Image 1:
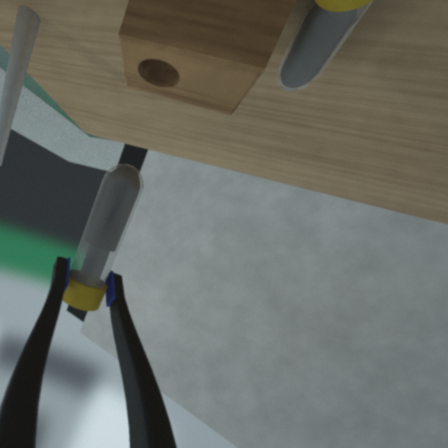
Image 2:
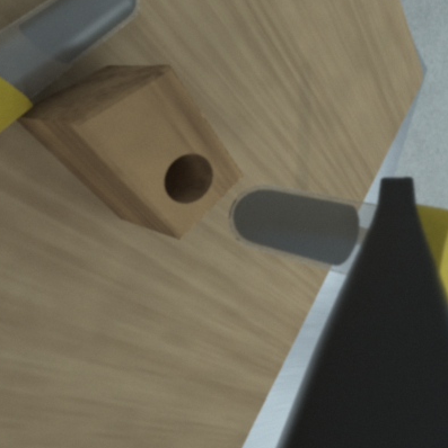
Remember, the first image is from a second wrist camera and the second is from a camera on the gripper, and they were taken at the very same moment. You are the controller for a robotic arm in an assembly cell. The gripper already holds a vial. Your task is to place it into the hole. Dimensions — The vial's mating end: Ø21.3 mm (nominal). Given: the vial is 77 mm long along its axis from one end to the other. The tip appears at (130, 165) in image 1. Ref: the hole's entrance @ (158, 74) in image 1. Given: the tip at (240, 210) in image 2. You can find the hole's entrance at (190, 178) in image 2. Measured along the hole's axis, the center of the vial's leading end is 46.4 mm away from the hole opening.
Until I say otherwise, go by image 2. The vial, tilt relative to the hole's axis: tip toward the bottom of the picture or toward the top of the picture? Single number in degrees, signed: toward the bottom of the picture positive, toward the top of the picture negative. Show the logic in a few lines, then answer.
Tip at (240, 210)
50 mm back along its center line: (365, 239)
If it were straight, that would be at (361, 242)
The difference has a component of 2.9 px toward the top of the picture
At about 3.61 px/mm, that's 2.9 / 3.61 = 0.8 mm
Its rear end leans asin(0.8 / 50) = 1° that way, so its tip points toward the bottom of the picture
Answer: 1
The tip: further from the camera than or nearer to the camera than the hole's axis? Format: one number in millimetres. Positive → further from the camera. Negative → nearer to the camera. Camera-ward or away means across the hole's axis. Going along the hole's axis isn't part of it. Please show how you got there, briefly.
Image 2: tip at (240, 210), hole at (190, 178)
Image 1: tip at (130, 165), hole at (158, 74)
Let g be the gap along the axis, d the offset away from image 2's camera, and s the offset downward in image 2
s ≈ 7.3 mm
In image 2 it looks 18.1 mm out along the axis: 0.57 g + 0.82 d - 0.03 s = 18.1
In image 1 it looks 36.3 mm out along the axis: 0.9 g + 0.29 d - 0.33 s = 36.3
Solving: g = 46.1 mm, d = -9.7 mm
Answer: -9.7
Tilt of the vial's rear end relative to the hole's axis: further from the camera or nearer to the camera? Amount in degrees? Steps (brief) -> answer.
If it were straight, the vial would be seen about 42° from end-on
It's seen about 44° from end-on
Its rear end leans 44 - 42 = 2° further from the camera, so its tip points nearer to the camera
Answer: 2° further
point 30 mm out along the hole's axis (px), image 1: (135, 137)
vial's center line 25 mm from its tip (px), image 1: (111, 214)
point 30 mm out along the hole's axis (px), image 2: (237, 189)
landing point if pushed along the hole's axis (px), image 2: (162, 190)
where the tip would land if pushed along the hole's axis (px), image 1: (168, 61)
